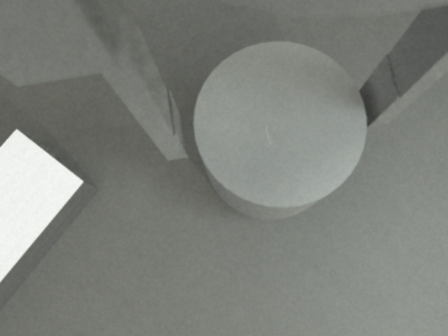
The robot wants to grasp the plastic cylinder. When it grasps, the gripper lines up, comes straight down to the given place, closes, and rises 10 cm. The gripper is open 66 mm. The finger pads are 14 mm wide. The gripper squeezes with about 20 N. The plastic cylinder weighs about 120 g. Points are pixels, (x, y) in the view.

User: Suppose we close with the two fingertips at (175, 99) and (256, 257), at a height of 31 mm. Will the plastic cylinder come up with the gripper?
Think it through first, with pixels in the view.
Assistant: Way in: clear.
The fingers overlap it by 20 mm from their tips.
They meet a corner or a slope.
That's too steep for friction to hold.
Answer: No
